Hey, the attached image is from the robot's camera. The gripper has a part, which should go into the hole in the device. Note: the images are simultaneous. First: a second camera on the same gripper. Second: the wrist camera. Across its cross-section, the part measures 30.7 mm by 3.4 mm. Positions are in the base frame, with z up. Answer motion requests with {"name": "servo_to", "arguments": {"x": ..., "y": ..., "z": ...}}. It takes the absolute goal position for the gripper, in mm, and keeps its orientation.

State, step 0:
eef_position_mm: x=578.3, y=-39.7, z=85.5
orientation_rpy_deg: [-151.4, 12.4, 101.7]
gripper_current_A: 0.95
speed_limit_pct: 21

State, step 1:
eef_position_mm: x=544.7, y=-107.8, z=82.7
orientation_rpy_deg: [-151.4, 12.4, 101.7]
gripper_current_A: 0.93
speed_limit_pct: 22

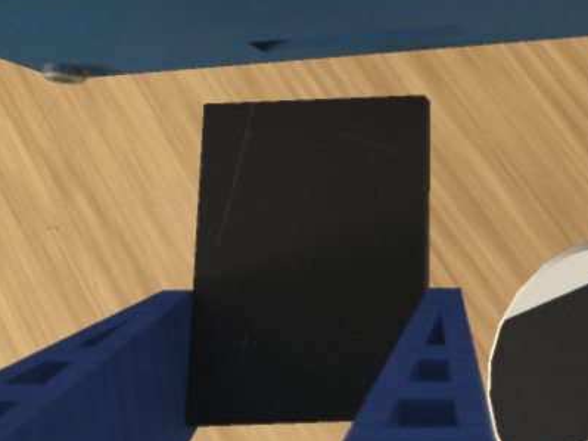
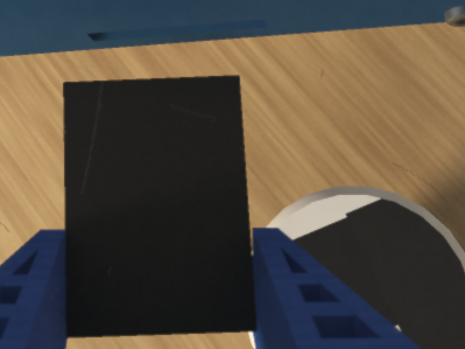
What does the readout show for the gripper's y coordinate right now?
-107.8 mm

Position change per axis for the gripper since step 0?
x=-33.6, y=-68.1, z=-2.8
